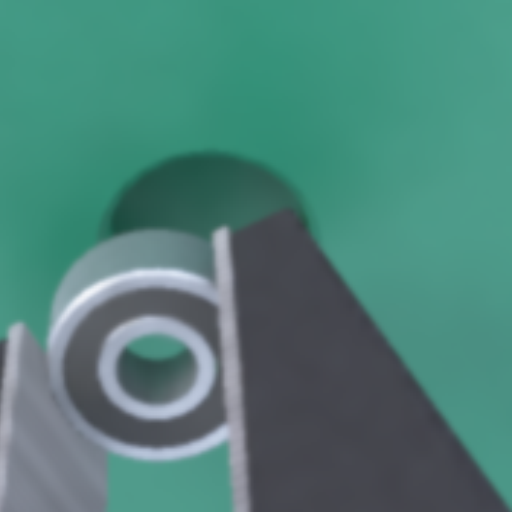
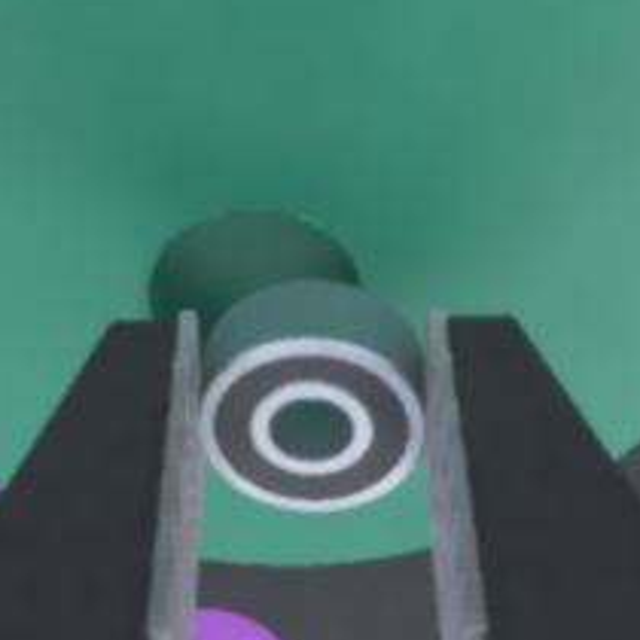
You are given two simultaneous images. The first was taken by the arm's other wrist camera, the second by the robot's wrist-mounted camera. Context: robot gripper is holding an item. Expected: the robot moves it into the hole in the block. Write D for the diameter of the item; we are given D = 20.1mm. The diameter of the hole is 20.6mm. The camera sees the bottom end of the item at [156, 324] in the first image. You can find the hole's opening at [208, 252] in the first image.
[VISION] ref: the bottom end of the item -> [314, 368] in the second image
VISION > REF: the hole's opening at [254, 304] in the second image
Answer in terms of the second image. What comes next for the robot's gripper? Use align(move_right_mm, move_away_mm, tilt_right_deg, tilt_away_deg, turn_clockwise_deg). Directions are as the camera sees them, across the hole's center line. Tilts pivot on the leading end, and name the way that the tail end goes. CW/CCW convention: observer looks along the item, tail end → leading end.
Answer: align(-5.6, 0.1, 2, -1, 0)
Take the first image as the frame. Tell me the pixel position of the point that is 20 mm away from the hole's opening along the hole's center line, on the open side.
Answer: [209, 360]
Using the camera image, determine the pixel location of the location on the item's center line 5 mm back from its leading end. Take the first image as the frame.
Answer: [156, 351]
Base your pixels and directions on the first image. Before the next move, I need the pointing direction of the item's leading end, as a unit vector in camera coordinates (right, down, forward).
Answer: [0.03, -0.44, 0.90]
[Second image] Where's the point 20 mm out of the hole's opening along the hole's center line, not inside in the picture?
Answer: [249, 446]
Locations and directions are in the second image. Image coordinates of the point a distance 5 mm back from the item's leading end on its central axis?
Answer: [312, 404]
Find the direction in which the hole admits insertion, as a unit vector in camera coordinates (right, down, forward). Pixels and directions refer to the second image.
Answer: [0.02, -0.59, 0.81]
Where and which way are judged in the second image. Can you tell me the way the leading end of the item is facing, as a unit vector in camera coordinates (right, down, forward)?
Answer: [0.06, -0.60, 0.80]
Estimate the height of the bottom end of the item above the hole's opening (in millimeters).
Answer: 9.5 mm
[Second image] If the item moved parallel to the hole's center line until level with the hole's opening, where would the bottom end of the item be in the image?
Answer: [313, 304]
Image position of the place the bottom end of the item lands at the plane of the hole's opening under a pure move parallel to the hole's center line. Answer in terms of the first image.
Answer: [158, 275]
